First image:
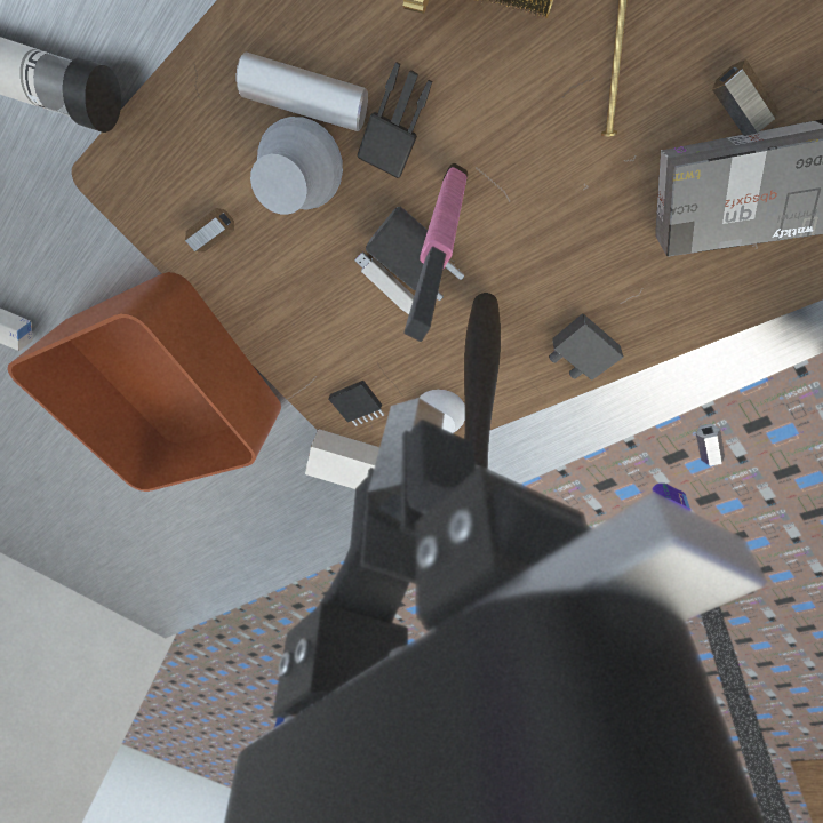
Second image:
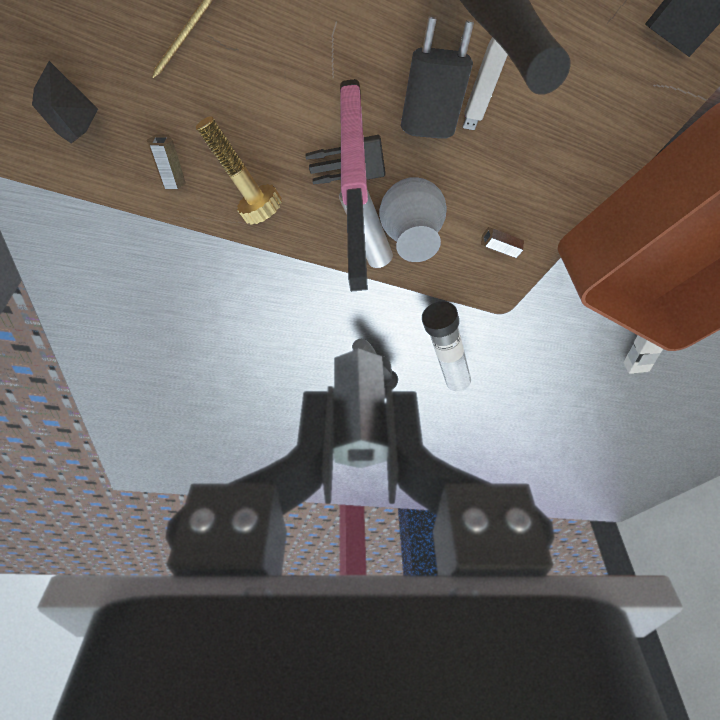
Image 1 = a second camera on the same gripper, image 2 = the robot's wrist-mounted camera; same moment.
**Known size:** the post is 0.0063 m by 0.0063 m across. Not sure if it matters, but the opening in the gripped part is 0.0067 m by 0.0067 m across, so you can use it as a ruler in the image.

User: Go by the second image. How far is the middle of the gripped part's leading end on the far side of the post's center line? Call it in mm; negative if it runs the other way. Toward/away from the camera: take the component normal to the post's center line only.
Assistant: -5
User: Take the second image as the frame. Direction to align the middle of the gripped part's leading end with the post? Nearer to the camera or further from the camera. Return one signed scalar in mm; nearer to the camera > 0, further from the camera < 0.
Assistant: -5
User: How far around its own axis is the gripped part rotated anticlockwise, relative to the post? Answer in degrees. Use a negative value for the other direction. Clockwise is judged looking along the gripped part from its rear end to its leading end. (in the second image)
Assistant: -7
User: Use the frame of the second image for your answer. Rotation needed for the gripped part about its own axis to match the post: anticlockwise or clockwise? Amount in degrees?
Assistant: 7 deg anticlockwise
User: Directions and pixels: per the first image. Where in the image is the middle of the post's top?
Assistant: (416,330)
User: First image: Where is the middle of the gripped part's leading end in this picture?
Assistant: (416,420)
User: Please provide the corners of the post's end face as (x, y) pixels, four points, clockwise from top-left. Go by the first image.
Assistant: (412,317), (430,327), (421,342), (403,333)
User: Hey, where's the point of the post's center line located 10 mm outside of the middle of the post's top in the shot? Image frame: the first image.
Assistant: (412,348)
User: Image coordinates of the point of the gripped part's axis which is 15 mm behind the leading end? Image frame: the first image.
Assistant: (408,463)
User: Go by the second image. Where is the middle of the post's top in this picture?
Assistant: (358,284)
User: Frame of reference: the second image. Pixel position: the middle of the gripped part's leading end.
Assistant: (357,364)
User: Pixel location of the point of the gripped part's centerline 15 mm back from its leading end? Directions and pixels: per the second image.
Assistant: (359,409)
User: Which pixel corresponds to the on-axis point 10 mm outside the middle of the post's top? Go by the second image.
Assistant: (359,304)
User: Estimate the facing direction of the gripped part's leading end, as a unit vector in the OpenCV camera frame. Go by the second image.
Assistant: [-0.03, -0.79, 0.61]
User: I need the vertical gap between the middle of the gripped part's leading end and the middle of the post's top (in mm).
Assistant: 39
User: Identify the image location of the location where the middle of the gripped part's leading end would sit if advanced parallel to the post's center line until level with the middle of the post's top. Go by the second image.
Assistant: (354,272)
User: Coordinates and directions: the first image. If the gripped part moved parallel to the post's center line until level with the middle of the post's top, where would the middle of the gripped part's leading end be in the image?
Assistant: (433,337)
